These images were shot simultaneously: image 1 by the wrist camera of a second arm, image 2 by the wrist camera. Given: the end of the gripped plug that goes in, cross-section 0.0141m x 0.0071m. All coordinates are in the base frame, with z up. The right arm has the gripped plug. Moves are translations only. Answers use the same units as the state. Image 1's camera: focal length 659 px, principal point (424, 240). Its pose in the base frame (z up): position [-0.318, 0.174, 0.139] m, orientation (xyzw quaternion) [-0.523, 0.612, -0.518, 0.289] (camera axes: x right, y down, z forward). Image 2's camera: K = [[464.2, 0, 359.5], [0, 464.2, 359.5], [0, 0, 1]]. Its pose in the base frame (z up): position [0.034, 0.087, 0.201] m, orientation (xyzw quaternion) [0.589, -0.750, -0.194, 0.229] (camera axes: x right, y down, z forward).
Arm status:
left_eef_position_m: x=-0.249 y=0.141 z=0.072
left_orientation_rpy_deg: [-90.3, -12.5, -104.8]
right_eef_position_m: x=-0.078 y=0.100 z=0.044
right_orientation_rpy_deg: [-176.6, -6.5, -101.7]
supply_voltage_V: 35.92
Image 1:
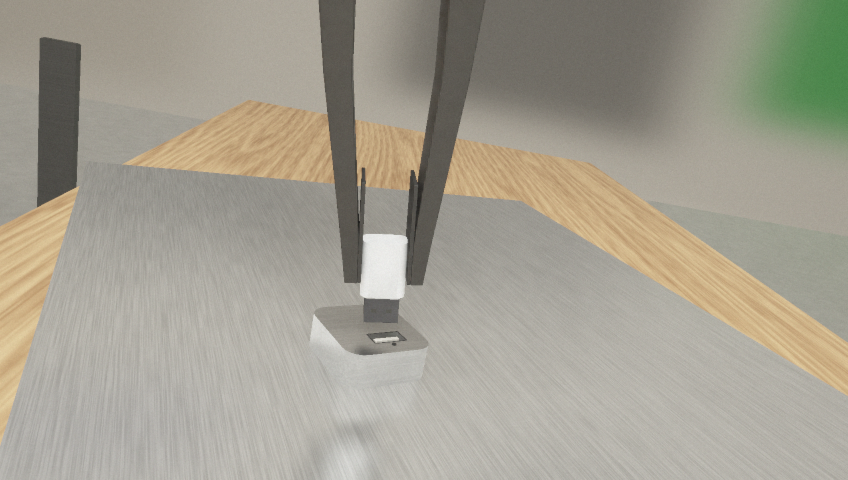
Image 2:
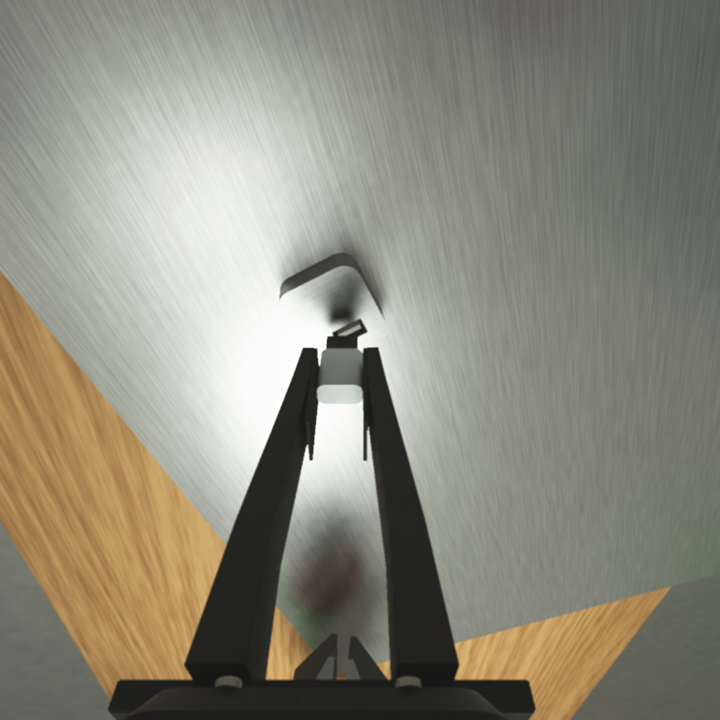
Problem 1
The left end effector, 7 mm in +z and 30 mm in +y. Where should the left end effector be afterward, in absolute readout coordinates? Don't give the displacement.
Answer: x=-0.249 y=0.171 z=0.079
